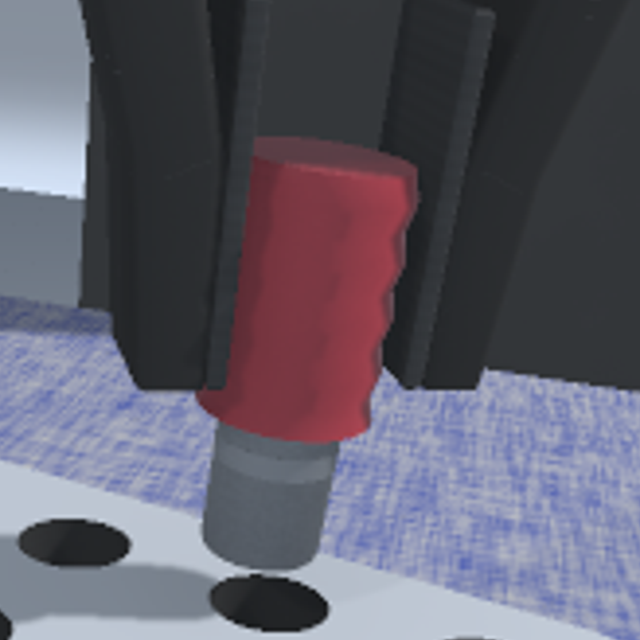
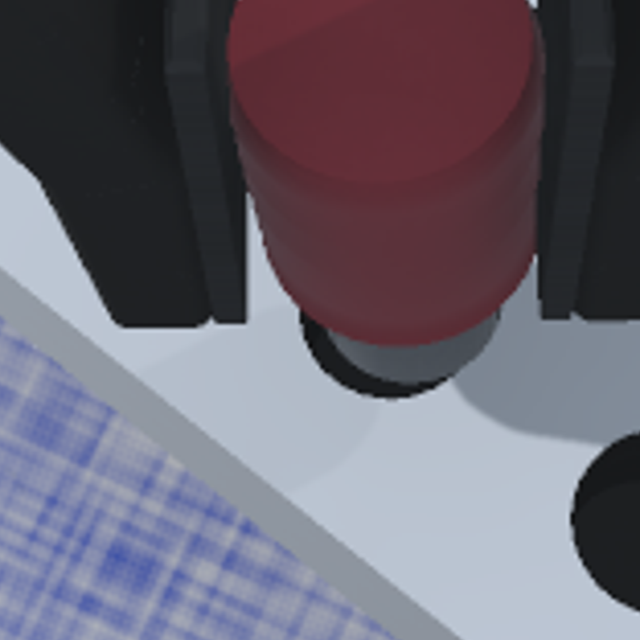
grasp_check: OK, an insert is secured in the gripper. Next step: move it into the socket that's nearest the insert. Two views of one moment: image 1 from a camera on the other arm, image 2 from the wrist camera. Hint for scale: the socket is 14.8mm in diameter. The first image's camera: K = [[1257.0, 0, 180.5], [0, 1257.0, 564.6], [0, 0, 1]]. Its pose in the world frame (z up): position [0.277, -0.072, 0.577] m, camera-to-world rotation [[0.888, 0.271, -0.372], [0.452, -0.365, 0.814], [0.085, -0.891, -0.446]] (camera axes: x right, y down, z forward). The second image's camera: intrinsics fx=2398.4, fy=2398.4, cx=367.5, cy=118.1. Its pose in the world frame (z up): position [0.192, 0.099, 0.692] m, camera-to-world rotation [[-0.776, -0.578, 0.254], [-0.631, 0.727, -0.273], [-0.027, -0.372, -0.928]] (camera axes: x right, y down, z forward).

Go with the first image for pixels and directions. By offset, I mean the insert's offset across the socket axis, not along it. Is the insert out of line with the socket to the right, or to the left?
left

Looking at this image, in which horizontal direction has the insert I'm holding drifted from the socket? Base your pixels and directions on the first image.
To the left.
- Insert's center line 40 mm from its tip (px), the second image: (384, 79)
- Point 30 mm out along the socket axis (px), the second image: (383, 181)
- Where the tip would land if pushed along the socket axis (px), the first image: (252, 597)

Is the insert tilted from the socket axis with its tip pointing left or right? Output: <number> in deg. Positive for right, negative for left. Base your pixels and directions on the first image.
-3
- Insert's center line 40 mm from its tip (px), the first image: (318, 207)
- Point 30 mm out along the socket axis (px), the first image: (300, 365)
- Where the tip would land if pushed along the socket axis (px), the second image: (412, 325)

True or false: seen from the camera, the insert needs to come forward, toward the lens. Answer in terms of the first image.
True

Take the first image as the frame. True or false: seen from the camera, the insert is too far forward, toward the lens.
False

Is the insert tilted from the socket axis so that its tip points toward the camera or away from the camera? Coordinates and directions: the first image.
Away

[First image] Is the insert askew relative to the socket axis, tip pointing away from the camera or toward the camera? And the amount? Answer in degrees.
Away, 2°
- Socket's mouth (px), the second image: (391, 310)
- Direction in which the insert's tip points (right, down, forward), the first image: [-0.13, 0.87, 0.48]
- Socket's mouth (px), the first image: (268, 602)
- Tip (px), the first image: (258, 543)
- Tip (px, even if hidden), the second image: (412, 298)

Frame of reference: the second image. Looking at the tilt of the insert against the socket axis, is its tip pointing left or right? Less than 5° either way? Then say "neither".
neither

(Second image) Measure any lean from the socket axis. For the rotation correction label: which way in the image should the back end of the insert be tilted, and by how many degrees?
Right, 2°
